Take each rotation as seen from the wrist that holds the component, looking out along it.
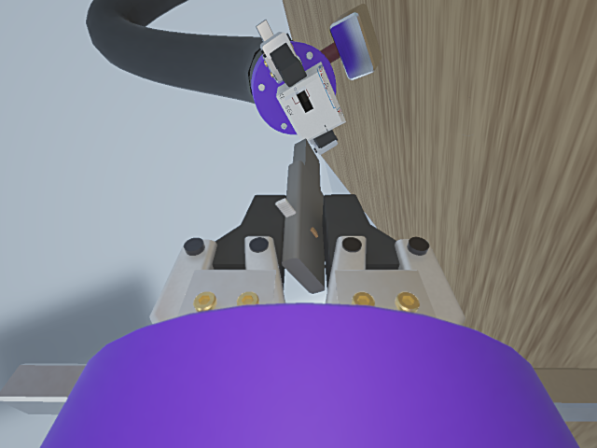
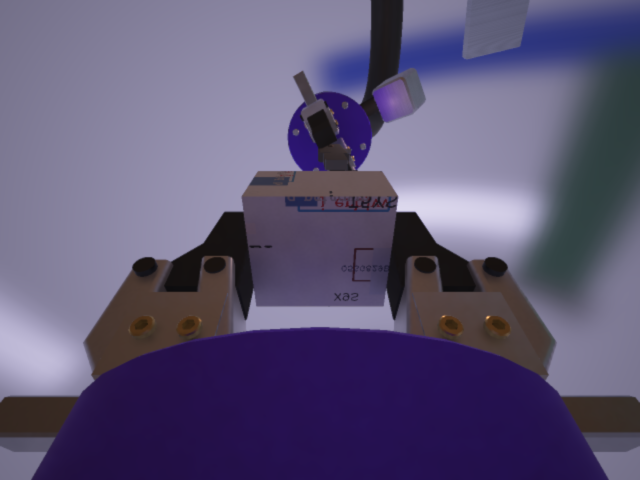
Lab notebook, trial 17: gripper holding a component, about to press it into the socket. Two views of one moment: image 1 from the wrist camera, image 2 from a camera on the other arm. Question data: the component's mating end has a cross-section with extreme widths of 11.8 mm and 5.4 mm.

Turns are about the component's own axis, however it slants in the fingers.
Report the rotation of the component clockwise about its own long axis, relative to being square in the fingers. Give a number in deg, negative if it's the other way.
-29
